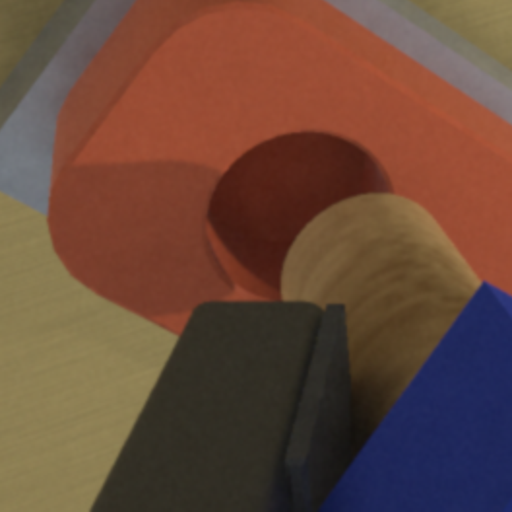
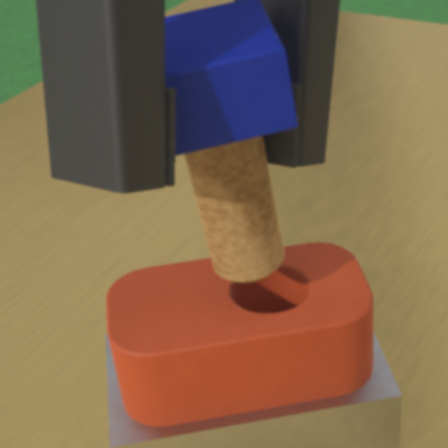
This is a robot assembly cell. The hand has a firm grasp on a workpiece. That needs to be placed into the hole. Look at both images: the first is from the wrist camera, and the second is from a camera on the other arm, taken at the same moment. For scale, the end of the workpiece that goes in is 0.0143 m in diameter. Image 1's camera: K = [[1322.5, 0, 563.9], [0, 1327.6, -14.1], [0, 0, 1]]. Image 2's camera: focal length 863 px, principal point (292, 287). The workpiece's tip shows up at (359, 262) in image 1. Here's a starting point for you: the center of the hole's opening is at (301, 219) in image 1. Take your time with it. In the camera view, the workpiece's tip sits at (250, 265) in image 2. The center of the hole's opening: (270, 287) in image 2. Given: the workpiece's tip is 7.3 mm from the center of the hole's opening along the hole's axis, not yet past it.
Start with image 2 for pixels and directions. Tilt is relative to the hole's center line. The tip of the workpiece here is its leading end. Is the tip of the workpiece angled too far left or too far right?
Too far right

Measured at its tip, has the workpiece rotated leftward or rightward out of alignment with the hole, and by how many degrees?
Rightward, 6°

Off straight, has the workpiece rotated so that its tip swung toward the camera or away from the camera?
Away from the camera

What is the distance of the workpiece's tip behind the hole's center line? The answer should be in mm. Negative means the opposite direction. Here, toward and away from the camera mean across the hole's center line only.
-2

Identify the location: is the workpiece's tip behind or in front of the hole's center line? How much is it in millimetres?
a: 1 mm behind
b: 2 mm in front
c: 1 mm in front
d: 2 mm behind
b

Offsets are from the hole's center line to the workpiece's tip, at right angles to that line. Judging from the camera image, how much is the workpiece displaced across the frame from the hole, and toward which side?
4 mm toward the left

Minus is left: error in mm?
-4 mm
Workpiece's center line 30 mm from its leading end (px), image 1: (486, 474)
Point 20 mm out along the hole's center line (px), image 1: (337, 329)
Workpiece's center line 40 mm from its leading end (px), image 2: (208, 79)
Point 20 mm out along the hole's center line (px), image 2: (263, 203)
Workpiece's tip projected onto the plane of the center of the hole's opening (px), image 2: (253, 294)
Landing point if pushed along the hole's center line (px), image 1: (345, 226)

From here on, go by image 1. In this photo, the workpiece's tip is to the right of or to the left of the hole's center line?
Right

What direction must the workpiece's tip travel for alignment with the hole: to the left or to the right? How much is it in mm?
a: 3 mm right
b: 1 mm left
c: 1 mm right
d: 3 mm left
d
